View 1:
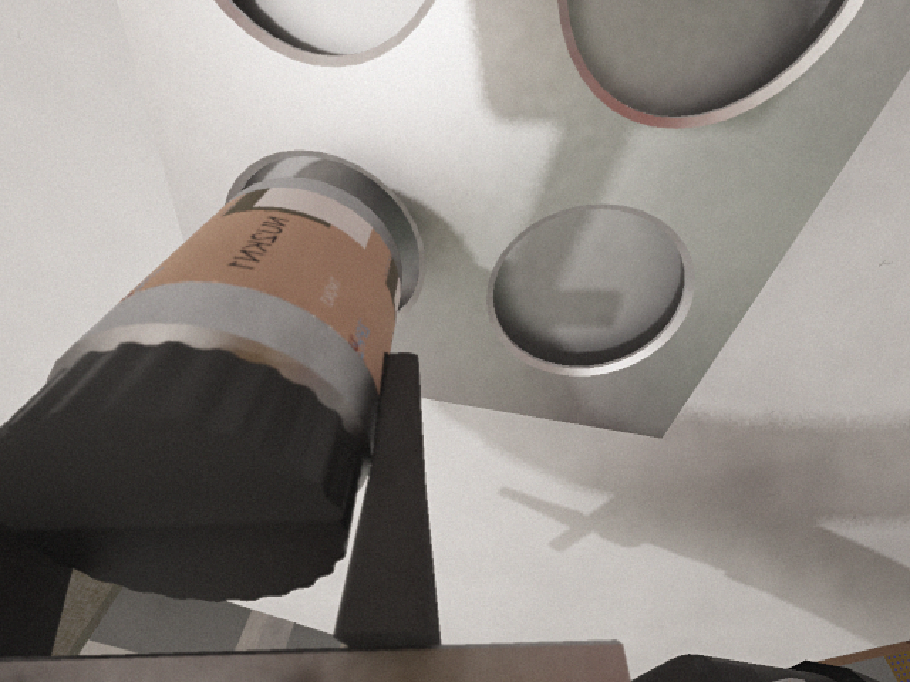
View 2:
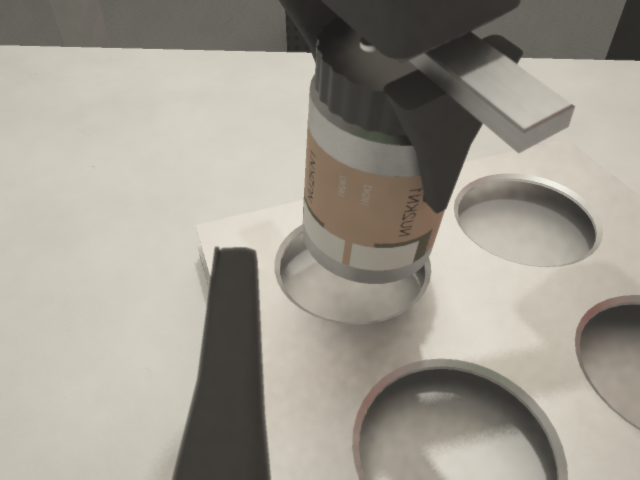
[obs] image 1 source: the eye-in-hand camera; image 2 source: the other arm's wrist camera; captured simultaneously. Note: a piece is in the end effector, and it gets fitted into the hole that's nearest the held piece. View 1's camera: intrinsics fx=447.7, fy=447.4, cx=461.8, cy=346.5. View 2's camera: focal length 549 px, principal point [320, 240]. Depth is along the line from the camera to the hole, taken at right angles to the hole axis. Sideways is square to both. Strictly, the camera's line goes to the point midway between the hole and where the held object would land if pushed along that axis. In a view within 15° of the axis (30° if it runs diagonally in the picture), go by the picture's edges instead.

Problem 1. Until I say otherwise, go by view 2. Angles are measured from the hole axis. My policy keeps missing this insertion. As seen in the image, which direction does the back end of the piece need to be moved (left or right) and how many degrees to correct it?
Left, 4.4 degrees
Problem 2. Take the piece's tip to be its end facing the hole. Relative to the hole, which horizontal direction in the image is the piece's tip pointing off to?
Left
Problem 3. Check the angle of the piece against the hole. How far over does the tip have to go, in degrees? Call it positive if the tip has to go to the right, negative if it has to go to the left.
+4.4°
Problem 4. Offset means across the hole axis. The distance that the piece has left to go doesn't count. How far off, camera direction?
1 mm too far from the camera.
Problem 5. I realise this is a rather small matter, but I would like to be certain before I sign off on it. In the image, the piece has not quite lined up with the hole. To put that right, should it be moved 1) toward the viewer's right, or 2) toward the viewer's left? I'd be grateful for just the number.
2
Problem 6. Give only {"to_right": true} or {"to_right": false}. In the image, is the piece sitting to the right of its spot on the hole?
{"to_right": true}
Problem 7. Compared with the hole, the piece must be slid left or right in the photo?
Left
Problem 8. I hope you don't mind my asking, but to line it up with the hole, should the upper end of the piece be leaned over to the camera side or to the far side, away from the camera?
Far side
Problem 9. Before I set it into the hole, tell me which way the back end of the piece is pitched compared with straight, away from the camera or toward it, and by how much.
Toward the camera by 4.8°
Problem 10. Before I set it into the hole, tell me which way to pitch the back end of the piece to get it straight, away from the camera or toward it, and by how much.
Away from the camera by 4.8°
